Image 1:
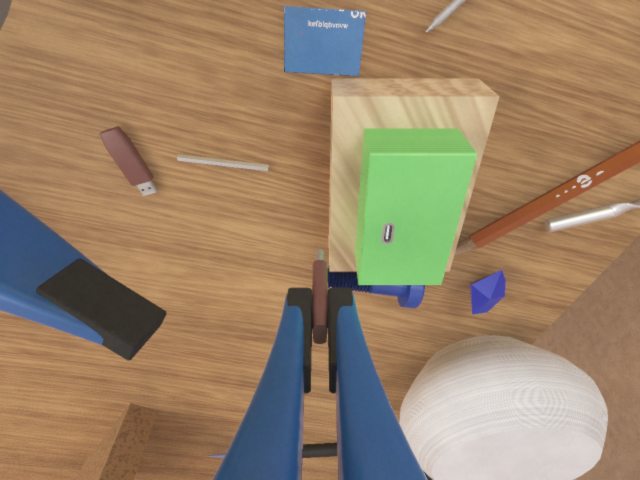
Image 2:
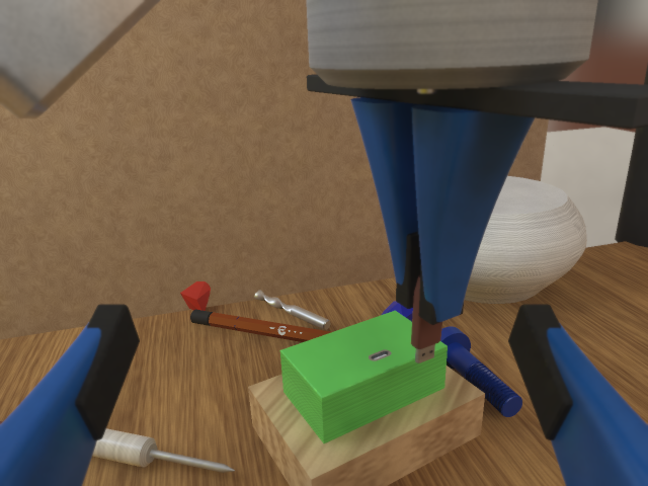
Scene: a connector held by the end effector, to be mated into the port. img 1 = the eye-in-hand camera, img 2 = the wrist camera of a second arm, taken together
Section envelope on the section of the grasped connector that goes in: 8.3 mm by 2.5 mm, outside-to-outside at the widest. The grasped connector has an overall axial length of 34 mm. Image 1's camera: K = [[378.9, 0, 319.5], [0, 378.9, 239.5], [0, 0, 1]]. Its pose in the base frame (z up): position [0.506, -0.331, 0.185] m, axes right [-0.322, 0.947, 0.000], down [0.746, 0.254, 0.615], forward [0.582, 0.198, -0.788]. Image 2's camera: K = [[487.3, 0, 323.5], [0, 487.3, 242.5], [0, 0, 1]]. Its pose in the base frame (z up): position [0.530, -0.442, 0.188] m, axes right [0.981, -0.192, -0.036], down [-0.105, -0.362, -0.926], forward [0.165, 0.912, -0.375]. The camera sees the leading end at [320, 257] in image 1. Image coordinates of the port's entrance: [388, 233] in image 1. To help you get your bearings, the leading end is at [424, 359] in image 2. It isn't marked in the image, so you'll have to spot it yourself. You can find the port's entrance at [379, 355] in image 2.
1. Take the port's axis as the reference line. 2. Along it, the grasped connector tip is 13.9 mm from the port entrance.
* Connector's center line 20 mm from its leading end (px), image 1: [320, 299]
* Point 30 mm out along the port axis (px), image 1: [400, 288]
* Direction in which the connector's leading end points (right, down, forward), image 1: [0.00, -0.64, 0.77]
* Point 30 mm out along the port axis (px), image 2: [380, 291]
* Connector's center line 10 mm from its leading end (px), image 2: [426, 335]
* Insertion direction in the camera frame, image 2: [0.04, 0.93, 0.38]
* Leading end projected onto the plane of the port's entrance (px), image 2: [423, 390]
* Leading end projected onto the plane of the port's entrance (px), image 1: [320, 234]
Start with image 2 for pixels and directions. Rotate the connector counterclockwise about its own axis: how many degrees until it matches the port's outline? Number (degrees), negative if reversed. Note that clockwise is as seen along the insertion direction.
0
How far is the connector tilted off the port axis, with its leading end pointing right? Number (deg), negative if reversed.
-1
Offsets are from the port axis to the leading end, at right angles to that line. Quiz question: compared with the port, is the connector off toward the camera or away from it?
Toward it
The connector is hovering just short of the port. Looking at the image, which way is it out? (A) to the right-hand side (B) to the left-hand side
A
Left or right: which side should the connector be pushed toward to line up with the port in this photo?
left
